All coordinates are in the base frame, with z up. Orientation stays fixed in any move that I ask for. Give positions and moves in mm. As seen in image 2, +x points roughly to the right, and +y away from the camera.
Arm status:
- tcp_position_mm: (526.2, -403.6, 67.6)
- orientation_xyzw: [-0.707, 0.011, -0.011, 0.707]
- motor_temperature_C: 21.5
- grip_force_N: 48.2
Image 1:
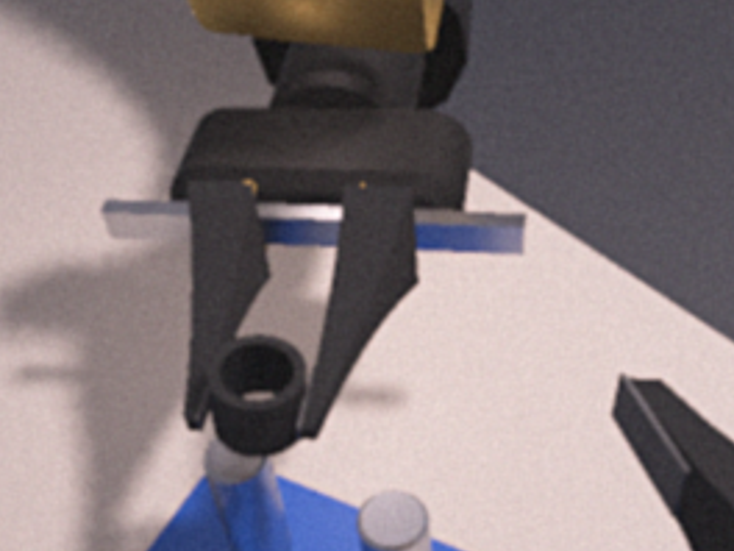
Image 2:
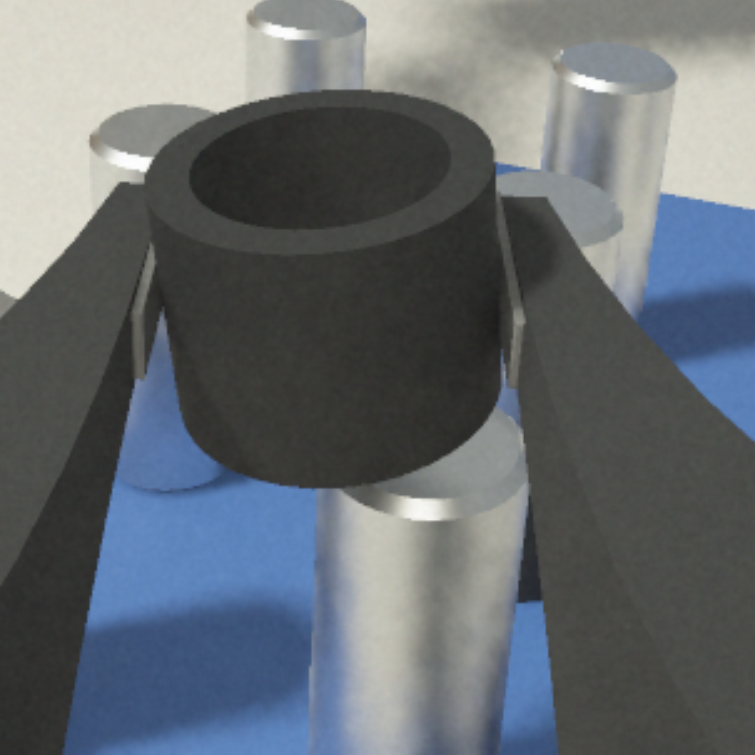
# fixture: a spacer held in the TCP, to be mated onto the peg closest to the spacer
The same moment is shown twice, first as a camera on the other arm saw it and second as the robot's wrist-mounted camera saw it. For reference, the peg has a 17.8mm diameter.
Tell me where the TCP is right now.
(526.2, -403.6, 67.6)

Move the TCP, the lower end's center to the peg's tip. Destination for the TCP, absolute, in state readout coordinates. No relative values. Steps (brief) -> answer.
Now at (526.2, -403.6, 67.6)
Move by (7.4, 4.6, -8.6)
x: 526.2 + 7.4 = 533.6
y: -403.6 + 4.6 = -399.0
z: 67.6 - 8.6 = 59.0
Answer: (533.6, -399.0, 59.0)
